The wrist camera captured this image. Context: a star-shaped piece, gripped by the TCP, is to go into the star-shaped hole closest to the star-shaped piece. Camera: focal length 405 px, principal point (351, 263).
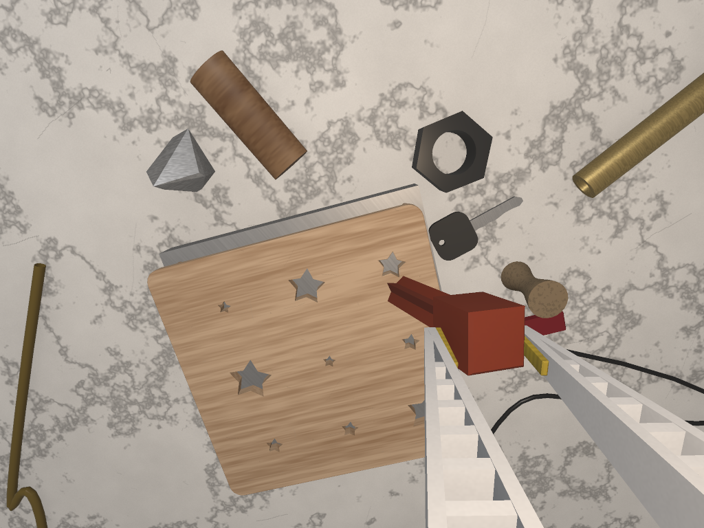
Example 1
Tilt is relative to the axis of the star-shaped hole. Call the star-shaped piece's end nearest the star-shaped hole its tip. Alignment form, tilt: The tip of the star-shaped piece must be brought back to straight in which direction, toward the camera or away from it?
The tip must be brought back 2° toward the camera.

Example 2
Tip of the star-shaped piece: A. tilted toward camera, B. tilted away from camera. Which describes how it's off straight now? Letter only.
B

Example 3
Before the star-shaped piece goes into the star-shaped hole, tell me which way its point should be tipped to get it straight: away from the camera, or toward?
Toward

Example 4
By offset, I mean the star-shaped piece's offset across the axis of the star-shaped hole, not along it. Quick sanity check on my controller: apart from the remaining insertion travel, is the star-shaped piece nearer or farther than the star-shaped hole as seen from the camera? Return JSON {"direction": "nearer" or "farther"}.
{"direction": "farther"}

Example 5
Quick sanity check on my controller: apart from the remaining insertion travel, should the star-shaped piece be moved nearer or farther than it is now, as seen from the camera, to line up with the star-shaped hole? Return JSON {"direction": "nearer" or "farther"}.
{"direction": "nearer"}

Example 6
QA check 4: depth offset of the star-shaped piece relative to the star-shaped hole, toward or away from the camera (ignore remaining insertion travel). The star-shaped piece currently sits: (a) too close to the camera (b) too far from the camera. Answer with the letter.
b

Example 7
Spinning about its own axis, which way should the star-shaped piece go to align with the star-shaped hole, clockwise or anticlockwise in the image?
It should go anticlockwise.

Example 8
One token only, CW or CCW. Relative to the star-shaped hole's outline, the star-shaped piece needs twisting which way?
CCW

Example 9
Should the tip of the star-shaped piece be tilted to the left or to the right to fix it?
The tip should be tilted to the right.
